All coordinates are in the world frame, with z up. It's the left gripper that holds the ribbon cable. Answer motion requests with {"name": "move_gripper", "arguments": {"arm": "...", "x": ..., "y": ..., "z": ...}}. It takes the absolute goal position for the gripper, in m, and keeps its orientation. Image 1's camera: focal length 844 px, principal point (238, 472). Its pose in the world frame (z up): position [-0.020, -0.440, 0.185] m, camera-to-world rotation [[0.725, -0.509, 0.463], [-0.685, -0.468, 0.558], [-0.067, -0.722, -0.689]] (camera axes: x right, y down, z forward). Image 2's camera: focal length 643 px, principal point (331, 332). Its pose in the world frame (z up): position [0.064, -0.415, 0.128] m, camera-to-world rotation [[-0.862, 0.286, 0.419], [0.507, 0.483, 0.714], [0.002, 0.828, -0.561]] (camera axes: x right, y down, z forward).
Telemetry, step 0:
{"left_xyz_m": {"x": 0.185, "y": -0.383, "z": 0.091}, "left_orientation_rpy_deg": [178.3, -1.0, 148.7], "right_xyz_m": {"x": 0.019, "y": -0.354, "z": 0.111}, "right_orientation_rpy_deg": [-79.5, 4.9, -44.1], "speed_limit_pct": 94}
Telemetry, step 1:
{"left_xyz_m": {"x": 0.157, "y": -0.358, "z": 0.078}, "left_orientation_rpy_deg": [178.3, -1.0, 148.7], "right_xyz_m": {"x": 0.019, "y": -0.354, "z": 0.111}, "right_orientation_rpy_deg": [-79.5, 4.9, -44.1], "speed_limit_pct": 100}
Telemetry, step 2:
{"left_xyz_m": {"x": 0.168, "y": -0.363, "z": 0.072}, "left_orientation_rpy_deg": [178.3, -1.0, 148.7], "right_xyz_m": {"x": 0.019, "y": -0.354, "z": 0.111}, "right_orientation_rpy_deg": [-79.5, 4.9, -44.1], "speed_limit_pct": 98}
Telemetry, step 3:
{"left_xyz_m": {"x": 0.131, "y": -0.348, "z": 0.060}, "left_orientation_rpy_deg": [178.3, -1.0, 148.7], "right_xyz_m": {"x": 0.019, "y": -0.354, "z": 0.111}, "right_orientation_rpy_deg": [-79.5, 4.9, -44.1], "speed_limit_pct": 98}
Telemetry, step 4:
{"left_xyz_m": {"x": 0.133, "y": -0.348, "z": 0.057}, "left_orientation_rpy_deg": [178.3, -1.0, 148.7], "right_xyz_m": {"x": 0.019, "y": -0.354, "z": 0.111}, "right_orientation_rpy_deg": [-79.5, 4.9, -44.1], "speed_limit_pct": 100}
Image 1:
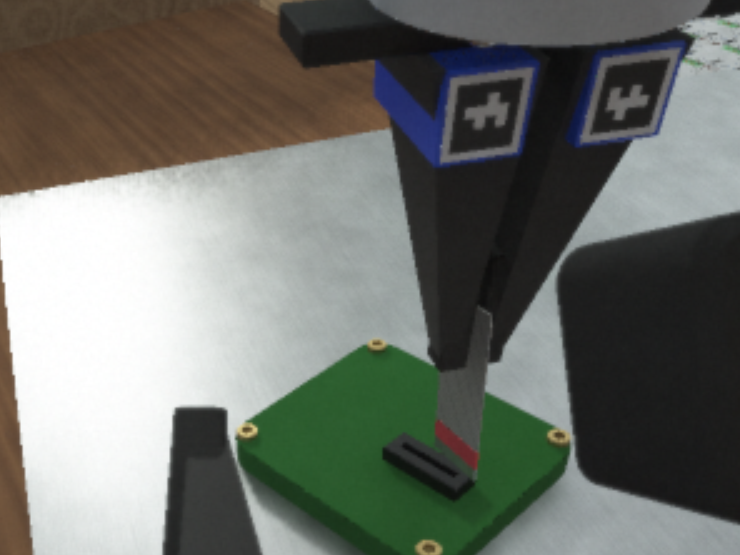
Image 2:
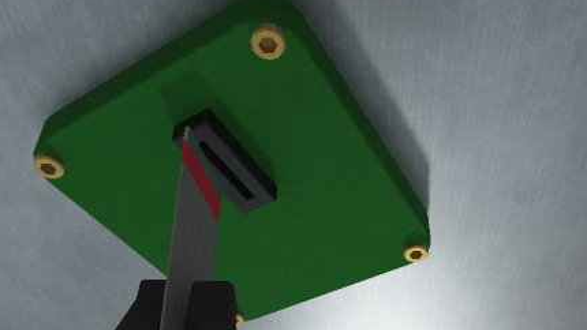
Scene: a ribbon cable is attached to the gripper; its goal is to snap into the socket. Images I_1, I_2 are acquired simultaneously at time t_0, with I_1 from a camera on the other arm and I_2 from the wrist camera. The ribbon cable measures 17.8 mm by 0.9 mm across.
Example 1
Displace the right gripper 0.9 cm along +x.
{"name": "move_gripper", "arguments": {"arm": "right", "x": 0.028, "y": -0.354, "z": 0.111}}
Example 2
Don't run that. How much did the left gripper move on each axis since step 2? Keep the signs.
{"x": -0.035, "y": 0.015, "z": -0.015}
